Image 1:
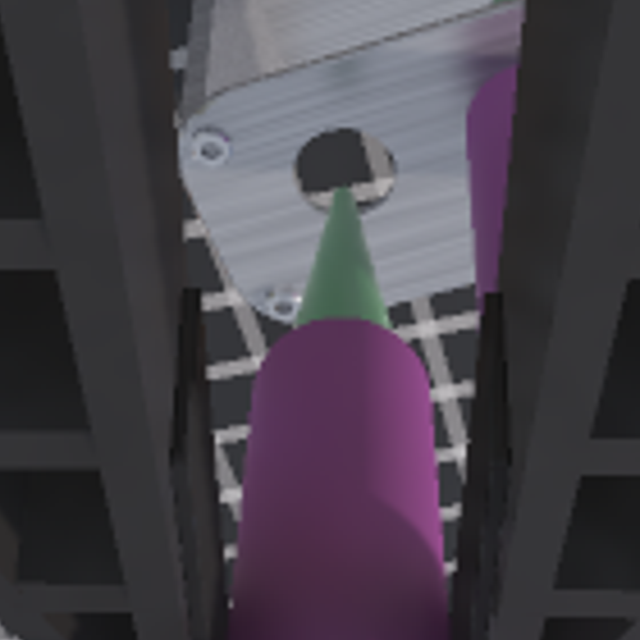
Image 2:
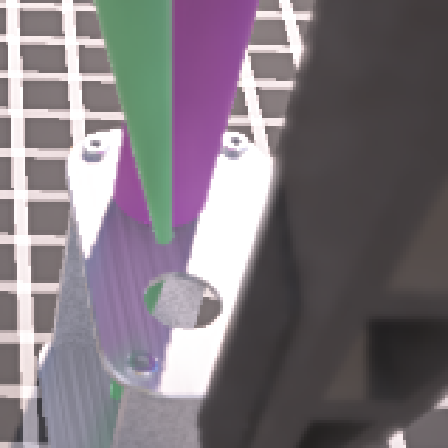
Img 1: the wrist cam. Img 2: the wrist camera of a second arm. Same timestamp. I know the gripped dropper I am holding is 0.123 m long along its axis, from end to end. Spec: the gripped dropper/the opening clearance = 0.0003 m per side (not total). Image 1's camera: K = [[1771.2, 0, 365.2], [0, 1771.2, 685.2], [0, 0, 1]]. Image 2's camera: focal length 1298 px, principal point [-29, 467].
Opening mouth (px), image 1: [344, 174]
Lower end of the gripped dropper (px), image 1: [343, 196]
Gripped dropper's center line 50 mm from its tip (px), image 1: [341, 389]
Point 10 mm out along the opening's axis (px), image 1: [344, 224]
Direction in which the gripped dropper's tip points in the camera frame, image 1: [-0.01, -0.57, 0.82]
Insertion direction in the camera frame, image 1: [0.00, -0.77, 0.64]
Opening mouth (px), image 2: [183, 300]
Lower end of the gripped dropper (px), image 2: [164, 239]
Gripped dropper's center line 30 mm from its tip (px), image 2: [141, 63]
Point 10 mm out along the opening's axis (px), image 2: [195, 253]
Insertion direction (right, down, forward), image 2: [-0.05, 0.59, 0.81]
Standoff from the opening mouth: 11.6 mm
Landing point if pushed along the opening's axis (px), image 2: [151, 293]
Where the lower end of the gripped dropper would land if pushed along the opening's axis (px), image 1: [344, 137]

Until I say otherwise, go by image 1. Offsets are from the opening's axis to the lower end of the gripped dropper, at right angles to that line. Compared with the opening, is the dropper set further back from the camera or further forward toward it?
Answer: Further forward

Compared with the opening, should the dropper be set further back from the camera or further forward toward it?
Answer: Further back

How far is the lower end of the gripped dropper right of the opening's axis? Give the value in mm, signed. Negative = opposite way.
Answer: -0.1

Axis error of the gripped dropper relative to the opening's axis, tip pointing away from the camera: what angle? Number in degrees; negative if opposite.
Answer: 15

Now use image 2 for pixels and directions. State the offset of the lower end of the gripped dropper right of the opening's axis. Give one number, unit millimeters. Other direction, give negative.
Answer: -4.9
